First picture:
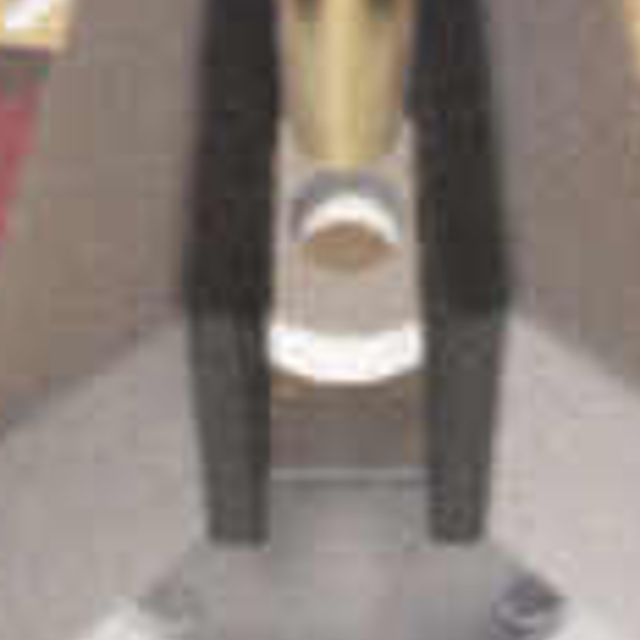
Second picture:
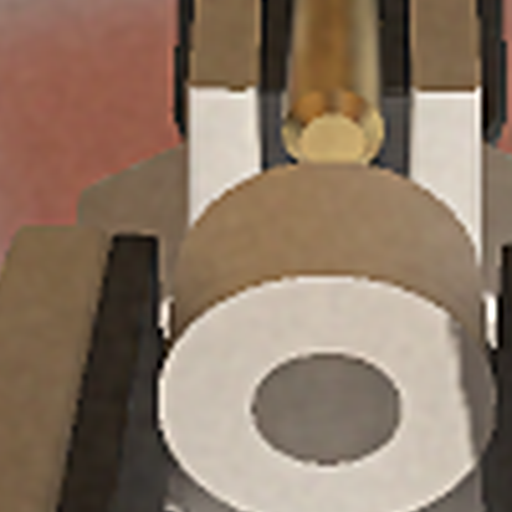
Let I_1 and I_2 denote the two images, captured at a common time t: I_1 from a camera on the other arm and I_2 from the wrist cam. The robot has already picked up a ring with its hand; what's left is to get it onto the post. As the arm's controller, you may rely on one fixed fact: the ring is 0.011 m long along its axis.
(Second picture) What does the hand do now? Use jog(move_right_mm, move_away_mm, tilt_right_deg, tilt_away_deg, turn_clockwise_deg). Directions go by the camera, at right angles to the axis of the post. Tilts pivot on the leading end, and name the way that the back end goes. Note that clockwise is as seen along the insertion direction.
jog(0.1, 0.1, 0, 2, 0)
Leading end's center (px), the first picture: (347, 219)
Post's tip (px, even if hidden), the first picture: (345, 129)
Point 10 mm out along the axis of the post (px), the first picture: (345, 190)
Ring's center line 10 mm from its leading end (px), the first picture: (346, 263)
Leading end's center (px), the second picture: (328, 286)
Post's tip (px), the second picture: (332, 142)
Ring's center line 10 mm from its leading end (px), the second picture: (327, 398)
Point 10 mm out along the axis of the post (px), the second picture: (331, 232)
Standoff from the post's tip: 15 mm
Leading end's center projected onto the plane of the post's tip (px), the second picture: (331, 141)
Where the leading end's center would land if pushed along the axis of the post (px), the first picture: (346, 128)

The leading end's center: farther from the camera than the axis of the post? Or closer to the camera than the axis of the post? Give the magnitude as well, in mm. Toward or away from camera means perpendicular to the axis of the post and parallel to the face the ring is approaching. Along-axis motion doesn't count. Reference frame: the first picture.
0 mm
